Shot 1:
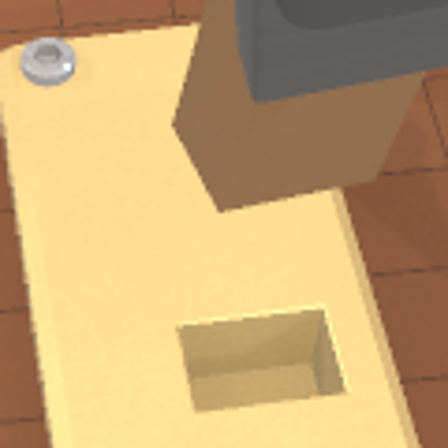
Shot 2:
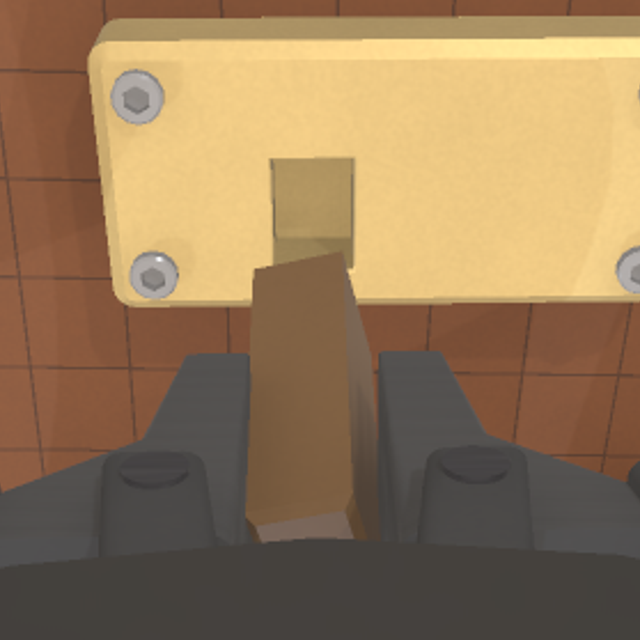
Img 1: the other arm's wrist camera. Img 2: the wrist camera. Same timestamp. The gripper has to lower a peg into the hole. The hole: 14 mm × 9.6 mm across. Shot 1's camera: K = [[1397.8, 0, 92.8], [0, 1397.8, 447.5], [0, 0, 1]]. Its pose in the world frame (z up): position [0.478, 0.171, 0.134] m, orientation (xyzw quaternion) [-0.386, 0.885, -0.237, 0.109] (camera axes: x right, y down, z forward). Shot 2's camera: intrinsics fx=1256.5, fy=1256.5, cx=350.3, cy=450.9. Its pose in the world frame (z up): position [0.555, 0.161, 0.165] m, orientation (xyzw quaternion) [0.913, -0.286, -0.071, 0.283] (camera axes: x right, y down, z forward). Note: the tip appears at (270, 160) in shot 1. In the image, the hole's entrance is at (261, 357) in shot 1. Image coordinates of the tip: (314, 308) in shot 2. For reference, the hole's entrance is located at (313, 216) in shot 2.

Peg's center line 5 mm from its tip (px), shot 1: (288, 113)
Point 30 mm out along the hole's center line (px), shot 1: (299, 132)
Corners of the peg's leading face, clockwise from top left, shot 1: (184, 139), (316, 114), (356, 181), (221, 209)
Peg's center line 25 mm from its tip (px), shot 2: (316, 485)
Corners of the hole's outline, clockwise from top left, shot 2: (270, 160), (354, 159), (353, 270), (274, 270)
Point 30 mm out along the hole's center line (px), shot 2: (315, 338)
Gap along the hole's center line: 27 mm
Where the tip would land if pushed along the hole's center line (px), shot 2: (312, 201)
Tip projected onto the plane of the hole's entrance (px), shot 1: (241, 361)
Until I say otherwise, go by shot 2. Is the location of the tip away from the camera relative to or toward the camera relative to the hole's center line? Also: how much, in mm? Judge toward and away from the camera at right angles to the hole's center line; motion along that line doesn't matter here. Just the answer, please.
Toward, 2 mm
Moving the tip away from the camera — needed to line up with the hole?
Yes
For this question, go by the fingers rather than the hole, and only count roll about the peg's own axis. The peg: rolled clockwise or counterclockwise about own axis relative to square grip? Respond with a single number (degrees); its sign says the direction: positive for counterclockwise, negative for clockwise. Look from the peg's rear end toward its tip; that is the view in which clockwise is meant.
+13
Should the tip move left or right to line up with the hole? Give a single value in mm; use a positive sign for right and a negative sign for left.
0
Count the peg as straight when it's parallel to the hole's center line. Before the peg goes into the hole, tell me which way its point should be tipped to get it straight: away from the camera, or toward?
Away
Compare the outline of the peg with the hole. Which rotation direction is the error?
Counterclockwise
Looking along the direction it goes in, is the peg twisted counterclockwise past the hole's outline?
Yes.
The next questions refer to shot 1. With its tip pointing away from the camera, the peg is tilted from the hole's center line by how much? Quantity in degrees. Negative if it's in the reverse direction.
-3
